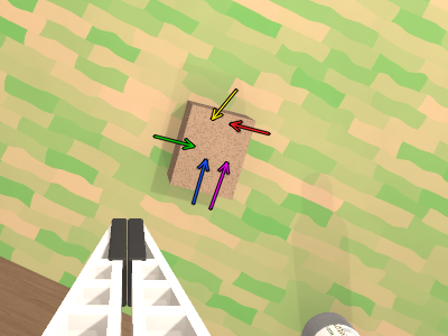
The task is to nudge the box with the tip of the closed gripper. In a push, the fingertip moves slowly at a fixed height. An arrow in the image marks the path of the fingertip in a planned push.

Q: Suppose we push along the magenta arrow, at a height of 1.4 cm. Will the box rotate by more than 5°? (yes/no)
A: yes
